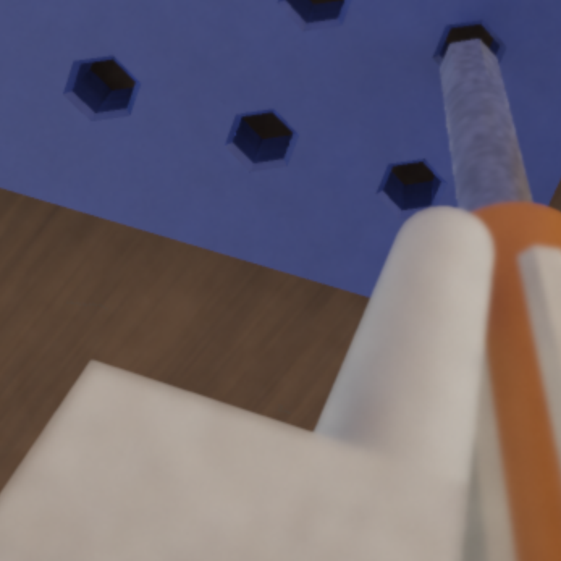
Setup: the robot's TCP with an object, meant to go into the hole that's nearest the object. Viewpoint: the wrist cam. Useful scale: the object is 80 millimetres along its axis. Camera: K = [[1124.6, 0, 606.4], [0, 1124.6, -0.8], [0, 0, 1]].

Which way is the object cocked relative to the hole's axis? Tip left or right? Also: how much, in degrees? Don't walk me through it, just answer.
5 deg left
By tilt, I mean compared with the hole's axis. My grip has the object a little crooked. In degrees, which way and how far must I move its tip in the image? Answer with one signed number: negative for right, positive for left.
-5°
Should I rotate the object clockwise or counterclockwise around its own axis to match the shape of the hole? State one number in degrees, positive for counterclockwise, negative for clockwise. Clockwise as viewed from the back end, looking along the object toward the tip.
0
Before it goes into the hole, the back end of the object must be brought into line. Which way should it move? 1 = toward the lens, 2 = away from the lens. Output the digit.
1
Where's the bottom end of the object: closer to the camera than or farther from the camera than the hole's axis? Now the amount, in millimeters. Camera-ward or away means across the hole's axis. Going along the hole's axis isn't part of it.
0.1 mm farther
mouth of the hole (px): (469, 52)
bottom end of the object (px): (468, 62)
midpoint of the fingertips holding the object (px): (557, 402)
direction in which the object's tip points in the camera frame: [-0.19, -0.38, 0.90]
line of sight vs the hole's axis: 22 deg
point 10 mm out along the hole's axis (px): (469, 87)
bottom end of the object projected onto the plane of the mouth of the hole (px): (468, 53)
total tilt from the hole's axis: 6 deg
